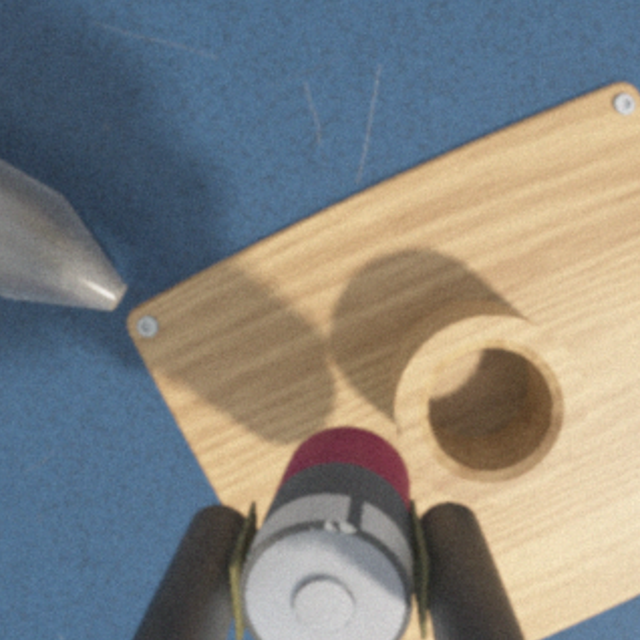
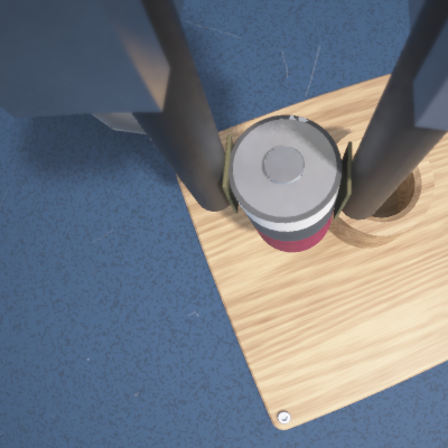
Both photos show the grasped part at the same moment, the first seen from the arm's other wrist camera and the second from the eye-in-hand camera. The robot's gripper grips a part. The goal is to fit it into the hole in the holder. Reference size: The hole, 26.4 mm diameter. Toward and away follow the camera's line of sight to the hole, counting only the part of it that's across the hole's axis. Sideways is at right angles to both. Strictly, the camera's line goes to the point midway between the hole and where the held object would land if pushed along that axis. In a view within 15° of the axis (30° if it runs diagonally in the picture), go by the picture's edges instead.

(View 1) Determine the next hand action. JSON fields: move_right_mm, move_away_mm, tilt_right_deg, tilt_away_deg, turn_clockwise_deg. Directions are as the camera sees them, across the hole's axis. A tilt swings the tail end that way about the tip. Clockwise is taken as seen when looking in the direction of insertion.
{"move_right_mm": 32.3, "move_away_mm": -7.9, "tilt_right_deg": 2, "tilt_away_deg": 0, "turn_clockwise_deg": 0}
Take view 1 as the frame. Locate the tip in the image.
[346, 486]
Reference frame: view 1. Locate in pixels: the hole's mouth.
[492, 412]
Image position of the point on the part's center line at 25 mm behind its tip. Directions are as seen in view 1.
[337, 535]
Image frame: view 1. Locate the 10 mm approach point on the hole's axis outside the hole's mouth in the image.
[500, 425]
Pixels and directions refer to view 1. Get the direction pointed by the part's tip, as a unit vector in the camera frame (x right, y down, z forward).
[0.03, -0.29, 0.96]
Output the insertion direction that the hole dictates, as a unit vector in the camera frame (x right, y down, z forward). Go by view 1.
[-0.01, -0.29, 0.96]
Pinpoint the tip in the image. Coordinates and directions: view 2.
[292, 214]
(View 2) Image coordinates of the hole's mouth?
[380, 179]
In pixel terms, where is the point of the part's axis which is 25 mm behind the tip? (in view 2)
[289, 194]
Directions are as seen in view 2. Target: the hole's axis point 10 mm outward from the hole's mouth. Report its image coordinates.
[386, 170]
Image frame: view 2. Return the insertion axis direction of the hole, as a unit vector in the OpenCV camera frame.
[-0.02, 0.11, 0.99]
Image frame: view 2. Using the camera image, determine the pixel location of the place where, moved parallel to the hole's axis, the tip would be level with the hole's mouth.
[292, 215]
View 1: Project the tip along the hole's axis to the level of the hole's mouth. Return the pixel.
[347, 482]
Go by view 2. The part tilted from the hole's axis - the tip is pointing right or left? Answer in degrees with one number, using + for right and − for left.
2
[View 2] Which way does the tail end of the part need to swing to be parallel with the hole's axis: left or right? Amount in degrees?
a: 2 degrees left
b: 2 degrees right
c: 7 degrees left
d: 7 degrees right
b
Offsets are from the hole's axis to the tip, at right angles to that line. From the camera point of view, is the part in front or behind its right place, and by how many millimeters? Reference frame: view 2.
In front, 23.8 mm
